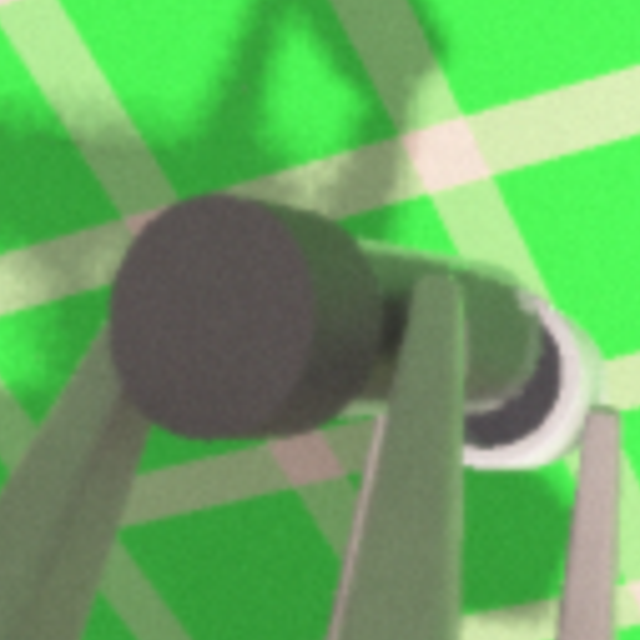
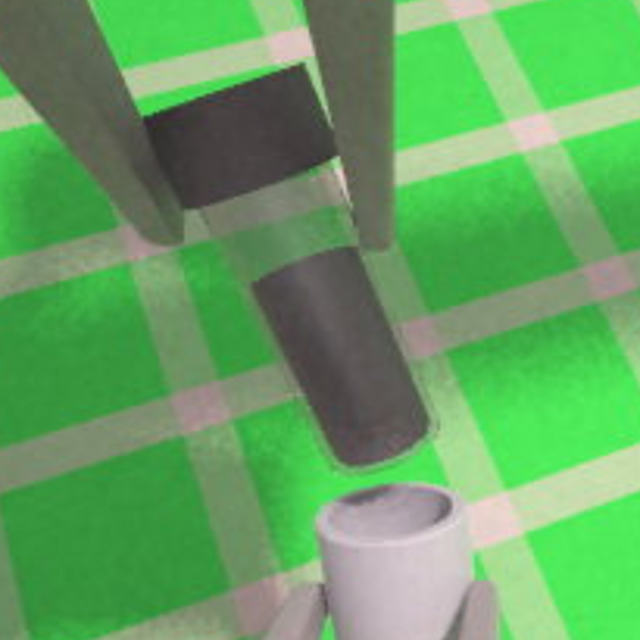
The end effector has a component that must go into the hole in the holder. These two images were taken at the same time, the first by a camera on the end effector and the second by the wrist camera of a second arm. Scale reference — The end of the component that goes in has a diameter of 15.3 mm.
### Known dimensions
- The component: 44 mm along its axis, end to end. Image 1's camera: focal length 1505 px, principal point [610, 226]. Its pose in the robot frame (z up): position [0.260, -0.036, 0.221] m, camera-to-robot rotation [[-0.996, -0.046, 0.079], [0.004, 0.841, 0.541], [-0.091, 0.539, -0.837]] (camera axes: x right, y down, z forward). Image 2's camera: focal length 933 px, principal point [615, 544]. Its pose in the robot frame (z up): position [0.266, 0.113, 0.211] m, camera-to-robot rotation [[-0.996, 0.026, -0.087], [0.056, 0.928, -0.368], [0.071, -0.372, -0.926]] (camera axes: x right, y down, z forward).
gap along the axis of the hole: 7.3 mm
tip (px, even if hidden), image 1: [477, 336]
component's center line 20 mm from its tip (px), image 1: [374, 328]
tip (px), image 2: [387, 448]
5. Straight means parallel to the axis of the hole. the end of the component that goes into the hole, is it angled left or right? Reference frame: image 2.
right
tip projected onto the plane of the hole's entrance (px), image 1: [490, 342]
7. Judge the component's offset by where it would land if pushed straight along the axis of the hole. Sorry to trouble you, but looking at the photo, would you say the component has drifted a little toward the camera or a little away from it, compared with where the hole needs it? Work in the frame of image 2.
away
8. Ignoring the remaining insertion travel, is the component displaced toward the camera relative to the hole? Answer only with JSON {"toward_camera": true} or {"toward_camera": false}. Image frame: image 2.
{"toward_camera": false}
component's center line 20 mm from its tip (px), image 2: [319, 302]
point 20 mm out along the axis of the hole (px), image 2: [370, 358]
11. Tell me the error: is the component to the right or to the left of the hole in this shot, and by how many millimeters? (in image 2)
To the right, 0.6 millimeters
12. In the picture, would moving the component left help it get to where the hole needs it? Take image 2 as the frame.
Yes
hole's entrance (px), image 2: [391, 510]
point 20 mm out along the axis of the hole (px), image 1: [447, 360]
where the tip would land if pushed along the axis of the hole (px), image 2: [394, 500]
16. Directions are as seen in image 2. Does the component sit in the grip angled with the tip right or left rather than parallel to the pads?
right
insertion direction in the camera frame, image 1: [0.10, 0.16, 0.98]
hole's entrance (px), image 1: [487, 373]
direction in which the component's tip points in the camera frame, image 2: [0.28, 0.82, 0.51]
